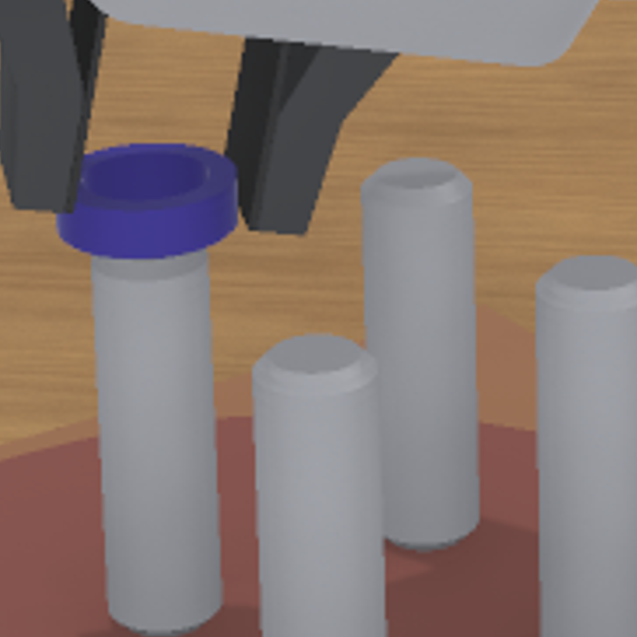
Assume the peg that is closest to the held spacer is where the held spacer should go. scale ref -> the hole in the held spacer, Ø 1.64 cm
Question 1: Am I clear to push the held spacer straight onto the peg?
Yes. It's lined up and straight, so slide it straight on.
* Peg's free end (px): (148, 243)
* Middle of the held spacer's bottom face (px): (147, 224)
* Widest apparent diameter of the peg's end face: 86 px
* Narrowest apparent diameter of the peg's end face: 33 px
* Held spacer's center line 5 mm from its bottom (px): (146, 187)
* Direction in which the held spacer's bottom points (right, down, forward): [0.03, 0.97, 0.24]
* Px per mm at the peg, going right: 7.8
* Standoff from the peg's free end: 3 mm
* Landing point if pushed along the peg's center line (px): (148, 243)
